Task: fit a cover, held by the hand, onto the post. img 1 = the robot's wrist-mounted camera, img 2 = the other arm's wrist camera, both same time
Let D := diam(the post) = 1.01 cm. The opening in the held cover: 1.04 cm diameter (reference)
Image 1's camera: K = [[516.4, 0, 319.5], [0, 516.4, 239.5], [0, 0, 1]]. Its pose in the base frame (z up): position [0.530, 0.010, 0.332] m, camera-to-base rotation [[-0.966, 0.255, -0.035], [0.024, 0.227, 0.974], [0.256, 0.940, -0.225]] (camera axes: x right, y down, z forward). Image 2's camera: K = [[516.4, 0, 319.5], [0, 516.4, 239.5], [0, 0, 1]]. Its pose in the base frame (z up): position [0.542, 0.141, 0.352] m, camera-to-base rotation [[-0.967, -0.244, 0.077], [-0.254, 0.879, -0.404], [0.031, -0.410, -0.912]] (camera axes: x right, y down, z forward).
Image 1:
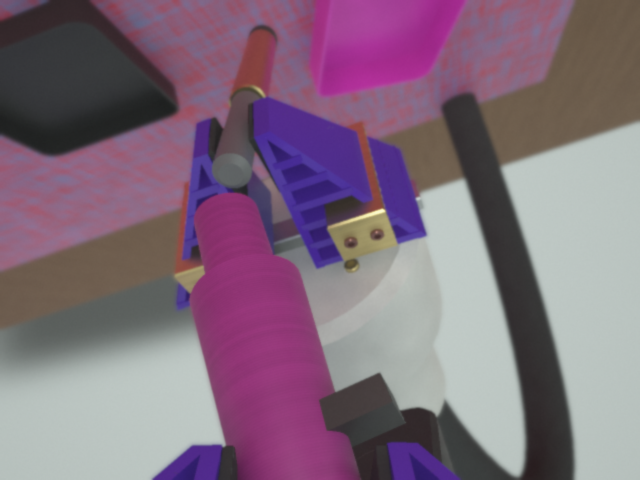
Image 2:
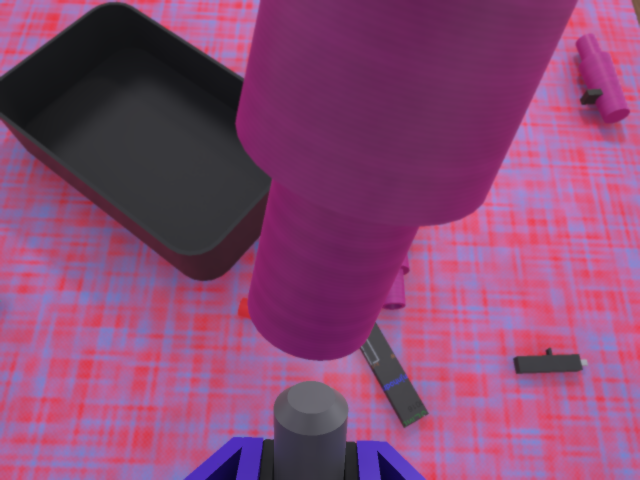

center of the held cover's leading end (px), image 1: (226, 216)
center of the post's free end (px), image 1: (230, 174)
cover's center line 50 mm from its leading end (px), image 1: (281, 417)
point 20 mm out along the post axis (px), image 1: (220, 219)
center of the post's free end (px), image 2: (311, 396)
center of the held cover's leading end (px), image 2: (310, 309)
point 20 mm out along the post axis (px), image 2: (315, 262)
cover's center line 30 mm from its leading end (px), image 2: (391, 64)
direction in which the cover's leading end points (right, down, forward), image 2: [-0.23, 0.74, 0.64]
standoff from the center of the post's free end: 15 mm
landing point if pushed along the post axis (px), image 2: (307, 409)
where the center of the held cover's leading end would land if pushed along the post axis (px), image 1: (233, 183)
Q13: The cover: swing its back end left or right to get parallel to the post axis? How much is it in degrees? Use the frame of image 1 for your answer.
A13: left, 19.0 deg
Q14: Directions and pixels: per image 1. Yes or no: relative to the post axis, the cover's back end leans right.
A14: yes
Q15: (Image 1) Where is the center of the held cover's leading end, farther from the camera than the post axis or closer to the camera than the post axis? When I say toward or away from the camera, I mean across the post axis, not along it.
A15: farther
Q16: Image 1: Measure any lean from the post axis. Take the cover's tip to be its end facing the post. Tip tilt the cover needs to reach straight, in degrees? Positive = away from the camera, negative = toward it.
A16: +6.2°
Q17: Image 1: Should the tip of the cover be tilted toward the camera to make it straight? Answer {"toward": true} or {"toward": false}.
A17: {"toward": false}
